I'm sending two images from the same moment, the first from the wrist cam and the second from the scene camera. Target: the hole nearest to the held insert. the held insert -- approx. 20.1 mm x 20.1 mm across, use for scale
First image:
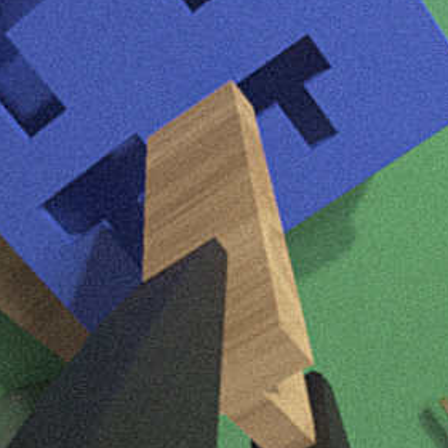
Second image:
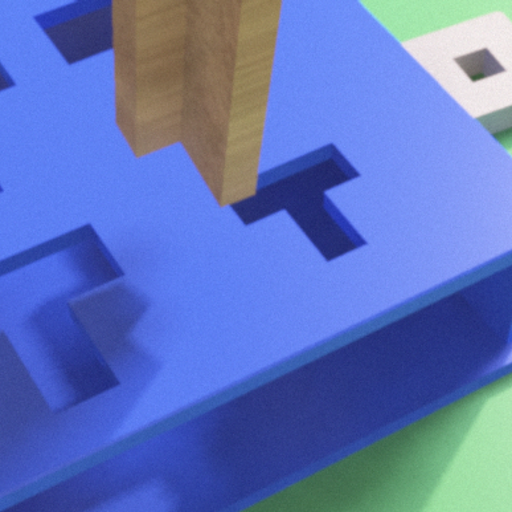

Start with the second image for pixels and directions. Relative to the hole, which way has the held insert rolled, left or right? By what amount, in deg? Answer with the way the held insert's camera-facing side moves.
Left, 1 deg
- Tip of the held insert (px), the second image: (205, 149)
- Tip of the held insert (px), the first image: (218, 146)
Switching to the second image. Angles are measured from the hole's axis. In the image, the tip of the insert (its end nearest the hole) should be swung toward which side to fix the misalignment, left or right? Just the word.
right
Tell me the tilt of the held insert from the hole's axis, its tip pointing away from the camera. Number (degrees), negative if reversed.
10
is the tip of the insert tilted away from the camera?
yes
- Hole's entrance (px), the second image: (311, 208)
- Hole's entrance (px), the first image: (295, 103)
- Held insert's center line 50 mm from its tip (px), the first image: (240, 303)
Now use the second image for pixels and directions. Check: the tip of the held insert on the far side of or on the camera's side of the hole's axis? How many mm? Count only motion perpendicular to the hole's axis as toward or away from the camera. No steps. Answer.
Camera's side, 3.0 mm
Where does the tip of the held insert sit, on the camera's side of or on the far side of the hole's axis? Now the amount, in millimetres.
Camera's side, 3.0 mm
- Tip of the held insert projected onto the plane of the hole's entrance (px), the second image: (209, 222)
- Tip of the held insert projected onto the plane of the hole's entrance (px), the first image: (222, 123)
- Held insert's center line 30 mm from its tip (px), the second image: (217, 8)
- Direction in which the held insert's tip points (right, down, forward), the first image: [-0.07, -0.56, 0.83]
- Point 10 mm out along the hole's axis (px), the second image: (312, 163)
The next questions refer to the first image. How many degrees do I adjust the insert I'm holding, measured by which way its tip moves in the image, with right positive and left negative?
6°
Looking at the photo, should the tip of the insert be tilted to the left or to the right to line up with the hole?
To the right.
